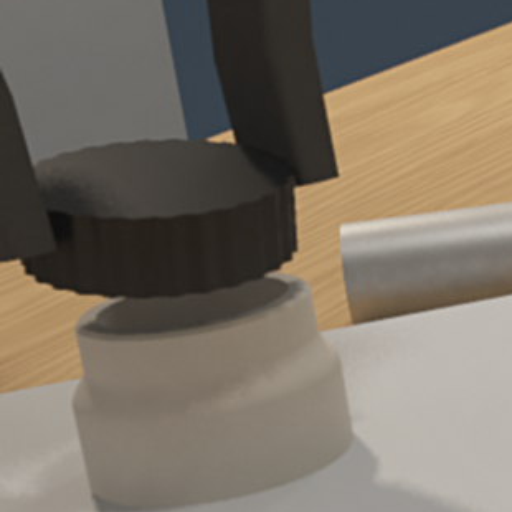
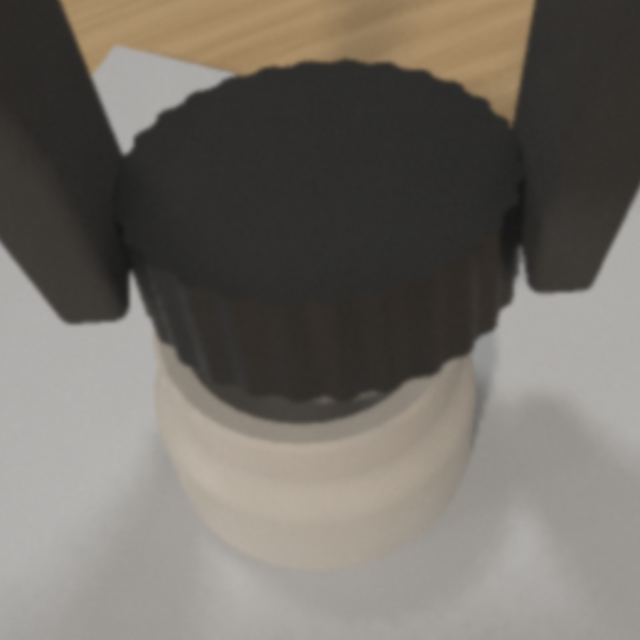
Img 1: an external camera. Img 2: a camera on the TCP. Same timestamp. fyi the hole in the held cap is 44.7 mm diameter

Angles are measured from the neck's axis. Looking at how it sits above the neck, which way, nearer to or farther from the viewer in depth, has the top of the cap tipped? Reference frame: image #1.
Toward the viewer
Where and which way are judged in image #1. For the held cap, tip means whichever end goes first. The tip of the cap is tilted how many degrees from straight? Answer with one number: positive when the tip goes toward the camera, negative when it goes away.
-7°
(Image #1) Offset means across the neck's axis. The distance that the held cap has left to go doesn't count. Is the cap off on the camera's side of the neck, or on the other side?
the camera's side
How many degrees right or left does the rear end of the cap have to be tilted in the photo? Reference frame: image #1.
6° left.
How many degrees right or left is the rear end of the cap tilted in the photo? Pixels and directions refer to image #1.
6° right.
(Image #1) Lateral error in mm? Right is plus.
-3.9 mm
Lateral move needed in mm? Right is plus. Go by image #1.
3.9 mm
